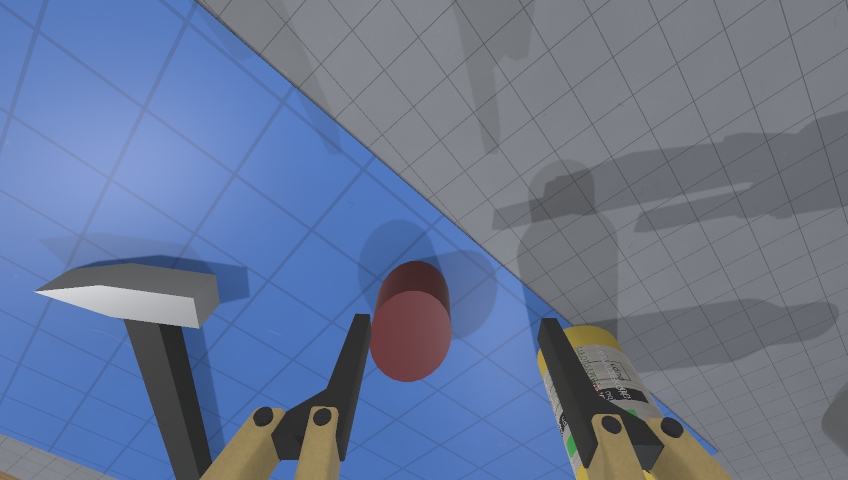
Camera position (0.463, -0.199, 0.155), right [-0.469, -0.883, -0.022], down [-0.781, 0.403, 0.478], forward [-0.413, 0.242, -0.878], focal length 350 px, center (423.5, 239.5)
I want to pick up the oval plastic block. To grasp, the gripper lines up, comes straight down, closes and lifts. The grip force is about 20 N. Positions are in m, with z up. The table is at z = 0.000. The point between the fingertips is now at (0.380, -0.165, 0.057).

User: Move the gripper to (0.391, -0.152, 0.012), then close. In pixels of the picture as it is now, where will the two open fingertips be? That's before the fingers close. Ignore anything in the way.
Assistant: (349, 252) and (479, 255)

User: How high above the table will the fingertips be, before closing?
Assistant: 0.012 m

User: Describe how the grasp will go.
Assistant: The fingers miss it, and close on air.
